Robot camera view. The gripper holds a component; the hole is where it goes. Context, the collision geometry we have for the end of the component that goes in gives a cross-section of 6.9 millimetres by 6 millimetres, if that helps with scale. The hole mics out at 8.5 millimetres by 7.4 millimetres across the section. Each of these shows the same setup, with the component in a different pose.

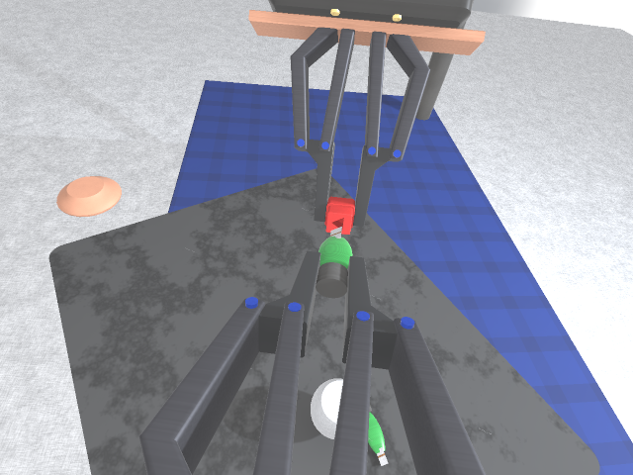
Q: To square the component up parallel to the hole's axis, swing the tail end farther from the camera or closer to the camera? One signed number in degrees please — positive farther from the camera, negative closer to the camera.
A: 0
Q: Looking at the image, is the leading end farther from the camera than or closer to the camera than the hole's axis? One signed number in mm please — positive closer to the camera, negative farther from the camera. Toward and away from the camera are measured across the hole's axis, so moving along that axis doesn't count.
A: 0
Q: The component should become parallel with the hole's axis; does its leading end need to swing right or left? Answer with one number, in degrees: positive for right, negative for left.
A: 0
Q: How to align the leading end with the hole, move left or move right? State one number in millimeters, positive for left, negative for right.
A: 0
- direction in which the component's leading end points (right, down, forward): [0.11, -0.44, 0.89]

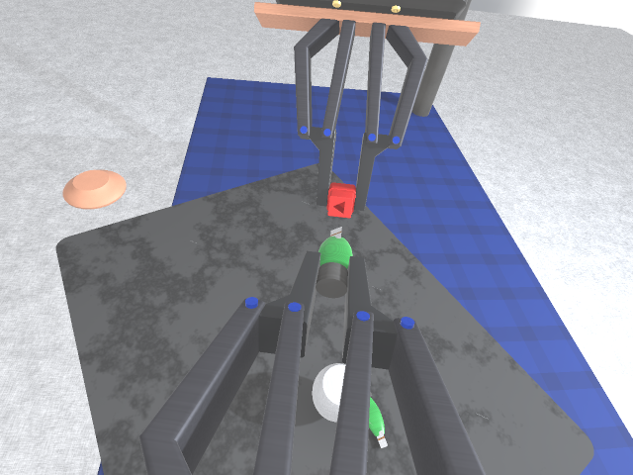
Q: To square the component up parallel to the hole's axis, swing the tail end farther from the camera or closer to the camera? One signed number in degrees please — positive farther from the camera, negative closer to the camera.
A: 0
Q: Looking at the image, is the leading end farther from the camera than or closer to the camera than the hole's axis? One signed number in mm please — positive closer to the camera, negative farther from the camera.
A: -6
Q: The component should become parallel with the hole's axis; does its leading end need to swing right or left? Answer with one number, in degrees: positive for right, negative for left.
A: 0
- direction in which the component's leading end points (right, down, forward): [0.11, -0.44, 0.89]

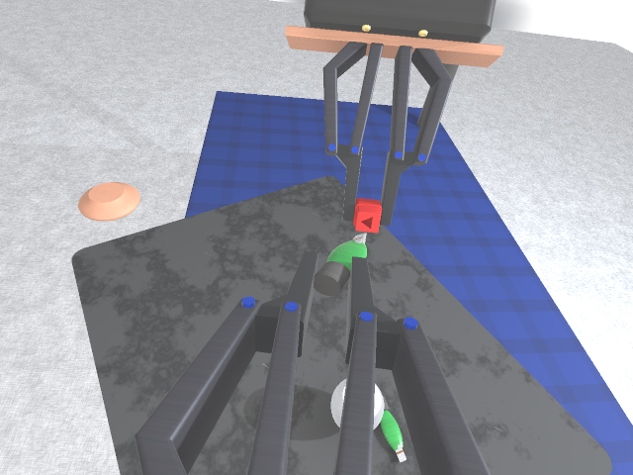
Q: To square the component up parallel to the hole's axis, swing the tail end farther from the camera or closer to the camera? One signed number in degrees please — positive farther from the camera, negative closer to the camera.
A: 4
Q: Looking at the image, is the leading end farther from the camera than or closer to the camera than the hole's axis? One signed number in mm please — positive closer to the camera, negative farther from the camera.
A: 2
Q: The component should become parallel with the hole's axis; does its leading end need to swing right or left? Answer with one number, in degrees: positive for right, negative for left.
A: -17
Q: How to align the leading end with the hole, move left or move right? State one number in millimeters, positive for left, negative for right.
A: -4
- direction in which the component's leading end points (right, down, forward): [0.39, -0.36, 0.85]

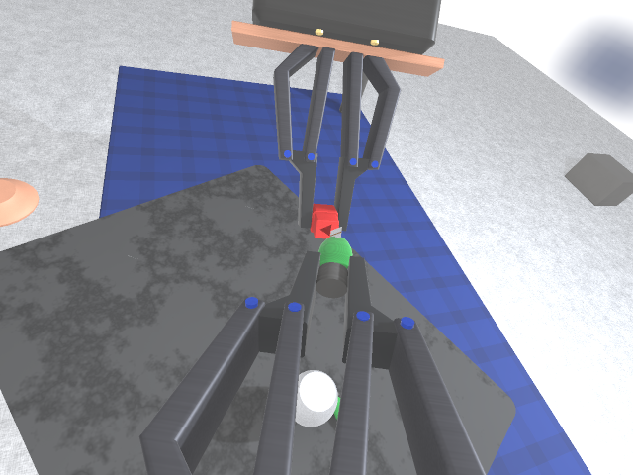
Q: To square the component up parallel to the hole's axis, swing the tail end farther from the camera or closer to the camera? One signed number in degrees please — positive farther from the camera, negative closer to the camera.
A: 7
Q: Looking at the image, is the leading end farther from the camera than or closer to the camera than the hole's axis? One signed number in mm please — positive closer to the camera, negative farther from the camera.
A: 9
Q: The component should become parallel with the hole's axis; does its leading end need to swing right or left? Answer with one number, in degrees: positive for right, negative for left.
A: -12
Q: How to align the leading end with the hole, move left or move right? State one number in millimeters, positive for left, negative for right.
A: 6
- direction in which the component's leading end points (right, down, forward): [0.11, -0.44, 0.89]

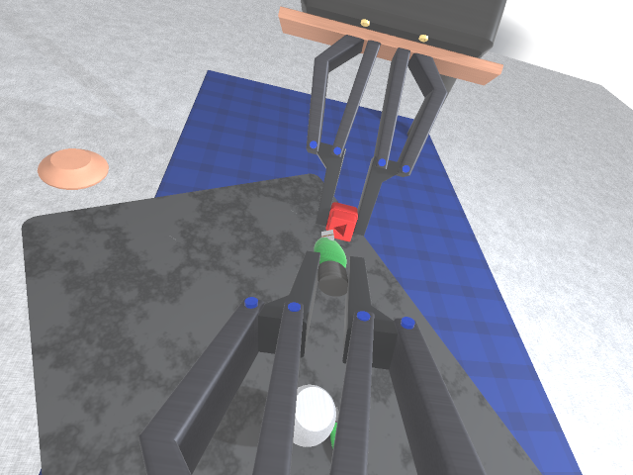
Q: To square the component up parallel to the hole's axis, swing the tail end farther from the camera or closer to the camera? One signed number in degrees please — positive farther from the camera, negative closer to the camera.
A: 1
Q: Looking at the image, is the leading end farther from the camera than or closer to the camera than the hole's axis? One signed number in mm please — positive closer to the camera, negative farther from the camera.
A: 1
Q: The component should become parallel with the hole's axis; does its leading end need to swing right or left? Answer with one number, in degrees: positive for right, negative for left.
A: 6
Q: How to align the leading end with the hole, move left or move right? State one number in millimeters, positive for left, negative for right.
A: -8
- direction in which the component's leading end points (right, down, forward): [-0.02, -0.40, 0.92]

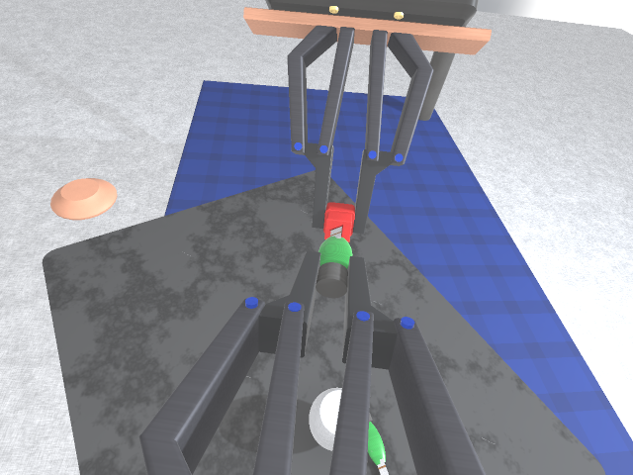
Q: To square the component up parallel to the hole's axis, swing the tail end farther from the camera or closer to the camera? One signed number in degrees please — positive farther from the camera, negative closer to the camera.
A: 0
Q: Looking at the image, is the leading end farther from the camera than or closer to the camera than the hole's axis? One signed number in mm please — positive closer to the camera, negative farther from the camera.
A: 0
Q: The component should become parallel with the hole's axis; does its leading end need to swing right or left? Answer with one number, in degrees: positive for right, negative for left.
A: 0
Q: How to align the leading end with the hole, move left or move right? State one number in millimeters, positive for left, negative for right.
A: 0
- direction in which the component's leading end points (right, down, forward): [0.11, -0.44, 0.89]

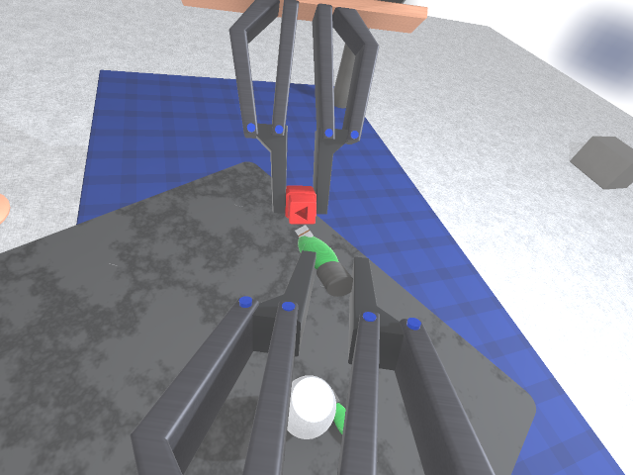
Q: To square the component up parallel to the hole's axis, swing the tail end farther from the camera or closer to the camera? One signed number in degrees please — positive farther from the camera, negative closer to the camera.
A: -3
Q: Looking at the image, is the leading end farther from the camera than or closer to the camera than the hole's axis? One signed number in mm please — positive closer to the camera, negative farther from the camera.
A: -9
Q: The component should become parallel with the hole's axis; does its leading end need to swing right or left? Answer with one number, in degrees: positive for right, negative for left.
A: 11
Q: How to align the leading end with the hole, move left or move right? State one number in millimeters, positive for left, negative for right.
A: -3
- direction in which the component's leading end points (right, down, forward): [-0.34, -0.44, 0.83]

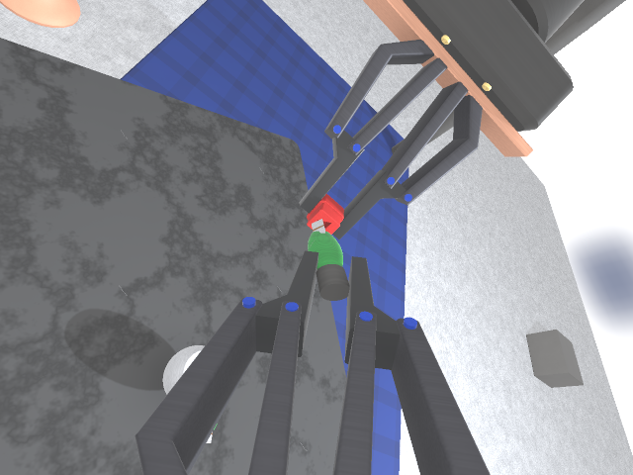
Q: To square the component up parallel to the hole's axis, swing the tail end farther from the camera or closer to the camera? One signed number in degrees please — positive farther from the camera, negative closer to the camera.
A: -4
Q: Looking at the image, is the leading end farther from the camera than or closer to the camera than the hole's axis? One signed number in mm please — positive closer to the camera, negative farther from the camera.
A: 1
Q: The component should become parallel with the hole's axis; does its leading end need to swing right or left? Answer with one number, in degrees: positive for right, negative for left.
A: 14
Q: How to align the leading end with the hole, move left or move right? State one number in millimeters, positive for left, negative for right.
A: -3
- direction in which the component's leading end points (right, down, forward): [-0.13, -0.54, 0.83]
